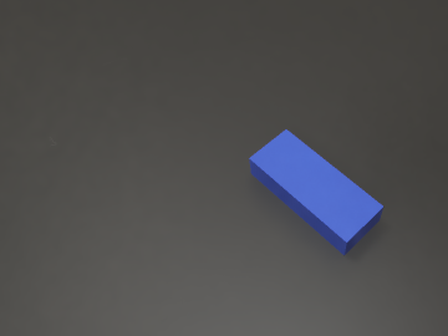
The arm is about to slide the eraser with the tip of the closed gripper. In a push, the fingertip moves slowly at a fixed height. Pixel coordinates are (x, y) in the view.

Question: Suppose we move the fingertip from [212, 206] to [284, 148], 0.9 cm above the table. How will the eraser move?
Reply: It slides, and turns clockwise by about 35° (seen from above).
